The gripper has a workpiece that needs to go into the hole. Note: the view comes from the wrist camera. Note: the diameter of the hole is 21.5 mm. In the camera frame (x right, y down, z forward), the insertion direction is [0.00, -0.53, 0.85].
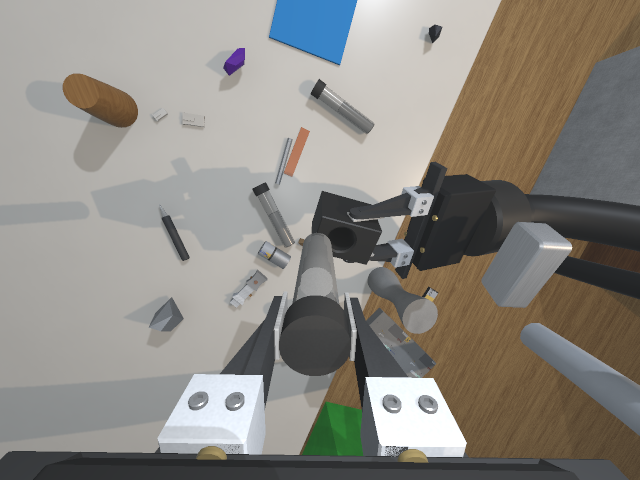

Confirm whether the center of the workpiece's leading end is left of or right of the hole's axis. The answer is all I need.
left
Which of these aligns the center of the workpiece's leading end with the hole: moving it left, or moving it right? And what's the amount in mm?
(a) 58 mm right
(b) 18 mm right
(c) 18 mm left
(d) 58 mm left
b
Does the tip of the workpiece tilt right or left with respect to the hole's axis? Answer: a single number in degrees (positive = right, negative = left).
-1
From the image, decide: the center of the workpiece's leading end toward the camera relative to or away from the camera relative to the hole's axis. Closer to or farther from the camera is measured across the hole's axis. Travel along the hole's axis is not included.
toward
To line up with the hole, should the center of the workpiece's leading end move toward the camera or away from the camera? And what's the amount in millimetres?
away, 4 mm
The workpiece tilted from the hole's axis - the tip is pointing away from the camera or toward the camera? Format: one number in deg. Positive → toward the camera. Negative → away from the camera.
-15
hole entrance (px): [341, 240]
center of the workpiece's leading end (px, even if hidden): [317, 245]
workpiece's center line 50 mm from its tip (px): [316, 274]
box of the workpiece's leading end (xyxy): [304, 233, 329, 257]
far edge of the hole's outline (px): [341, 251]
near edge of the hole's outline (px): [340, 228]
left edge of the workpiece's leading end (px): [304, 246]
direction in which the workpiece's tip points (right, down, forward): [0.00, -0.29, 0.96]
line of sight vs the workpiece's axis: 18 deg
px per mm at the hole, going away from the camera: 1.1
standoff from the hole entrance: 13 mm
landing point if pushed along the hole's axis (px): [317, 236]
